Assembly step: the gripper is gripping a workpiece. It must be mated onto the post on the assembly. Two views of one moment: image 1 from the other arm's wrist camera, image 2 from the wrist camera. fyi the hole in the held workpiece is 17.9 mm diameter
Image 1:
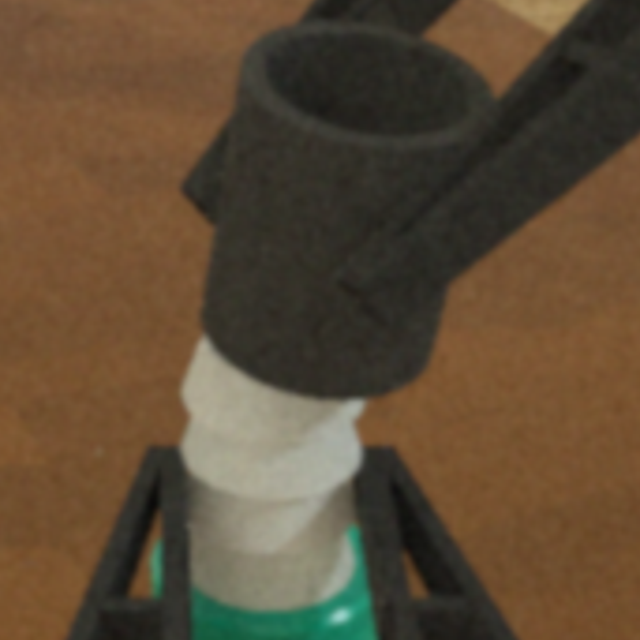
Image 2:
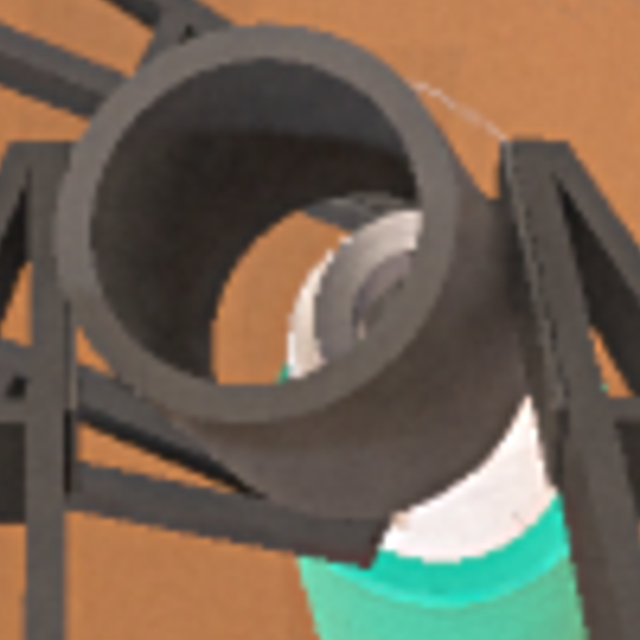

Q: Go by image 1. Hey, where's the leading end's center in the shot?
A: (316, 330)
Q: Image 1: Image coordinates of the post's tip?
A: (275, 339)
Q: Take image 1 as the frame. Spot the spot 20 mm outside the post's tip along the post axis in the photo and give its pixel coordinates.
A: (282, 143)
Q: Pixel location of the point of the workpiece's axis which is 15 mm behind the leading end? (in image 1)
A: (344, 193)
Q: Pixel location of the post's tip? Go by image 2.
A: (425, 316)
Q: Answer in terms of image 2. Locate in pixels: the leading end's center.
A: (358, 339)
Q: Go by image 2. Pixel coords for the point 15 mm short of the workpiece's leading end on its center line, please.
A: (300, 273)
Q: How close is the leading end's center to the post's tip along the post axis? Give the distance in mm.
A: 2.4 mm
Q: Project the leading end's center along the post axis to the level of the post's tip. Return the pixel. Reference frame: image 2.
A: (360, 351)
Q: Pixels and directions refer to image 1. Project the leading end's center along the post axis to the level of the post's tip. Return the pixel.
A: (315, 353)
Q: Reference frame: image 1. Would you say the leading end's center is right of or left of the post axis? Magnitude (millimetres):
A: 3.8 mm right
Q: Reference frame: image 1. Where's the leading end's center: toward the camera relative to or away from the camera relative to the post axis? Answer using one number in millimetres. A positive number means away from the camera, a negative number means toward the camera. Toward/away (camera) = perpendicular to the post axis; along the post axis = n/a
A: -2.4
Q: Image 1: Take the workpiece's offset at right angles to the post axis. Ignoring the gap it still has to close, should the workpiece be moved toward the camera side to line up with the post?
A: No
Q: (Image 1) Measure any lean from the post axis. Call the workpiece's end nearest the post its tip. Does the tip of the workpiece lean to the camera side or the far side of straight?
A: It leans to the far side, by 6°.
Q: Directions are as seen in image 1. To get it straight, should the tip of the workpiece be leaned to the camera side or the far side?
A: Lean it 6° to the camera side.
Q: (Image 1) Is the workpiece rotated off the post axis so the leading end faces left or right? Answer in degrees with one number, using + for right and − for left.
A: -7
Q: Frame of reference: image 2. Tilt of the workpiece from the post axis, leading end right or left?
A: Right
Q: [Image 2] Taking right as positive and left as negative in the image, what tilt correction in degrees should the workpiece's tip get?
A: -9°
